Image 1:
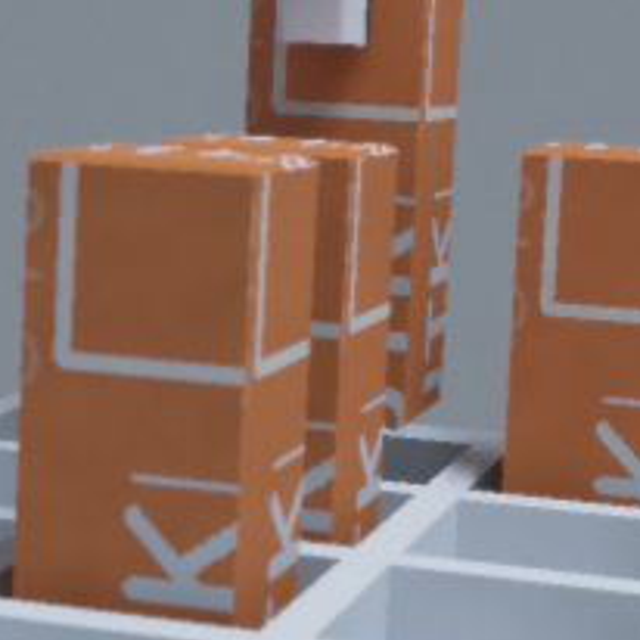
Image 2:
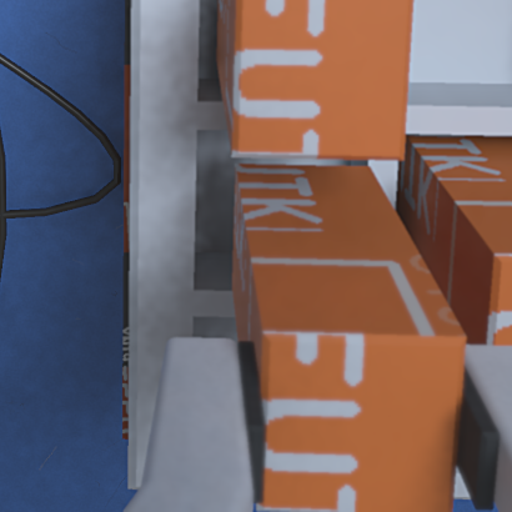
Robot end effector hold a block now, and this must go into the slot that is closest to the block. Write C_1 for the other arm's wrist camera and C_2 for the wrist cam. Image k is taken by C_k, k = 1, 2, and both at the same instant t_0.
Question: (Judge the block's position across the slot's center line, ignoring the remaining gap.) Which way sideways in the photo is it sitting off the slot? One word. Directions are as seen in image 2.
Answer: right
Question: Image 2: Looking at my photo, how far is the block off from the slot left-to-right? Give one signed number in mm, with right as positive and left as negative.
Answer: +2.6 mm
